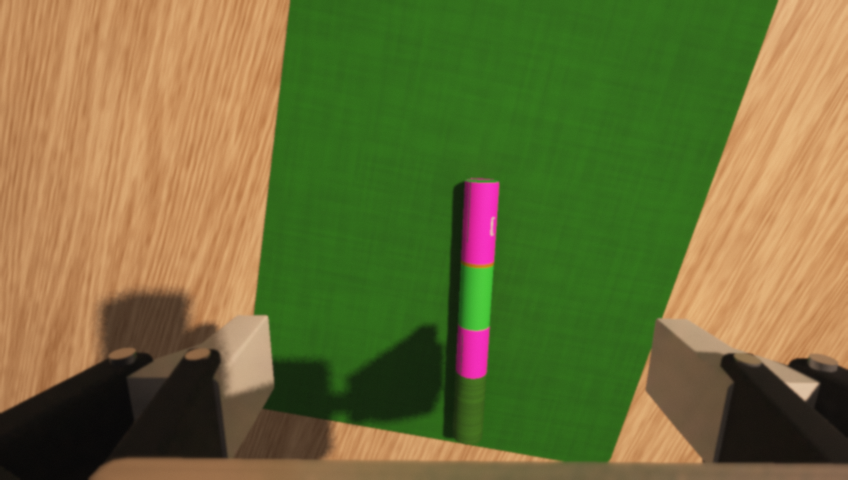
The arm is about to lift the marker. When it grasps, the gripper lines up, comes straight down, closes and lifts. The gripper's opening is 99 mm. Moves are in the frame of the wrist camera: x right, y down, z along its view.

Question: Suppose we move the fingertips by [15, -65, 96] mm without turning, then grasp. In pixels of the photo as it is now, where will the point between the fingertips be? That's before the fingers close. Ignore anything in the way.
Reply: [477, 165]

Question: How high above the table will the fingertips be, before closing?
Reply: 7 mm

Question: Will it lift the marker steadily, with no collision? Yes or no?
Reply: Yes

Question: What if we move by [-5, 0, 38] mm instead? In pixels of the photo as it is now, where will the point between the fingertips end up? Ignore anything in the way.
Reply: [436, 327]

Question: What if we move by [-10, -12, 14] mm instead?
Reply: [421, 300]

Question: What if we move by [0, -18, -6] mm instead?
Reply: [462, 287]

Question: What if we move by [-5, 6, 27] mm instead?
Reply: [436, 352]
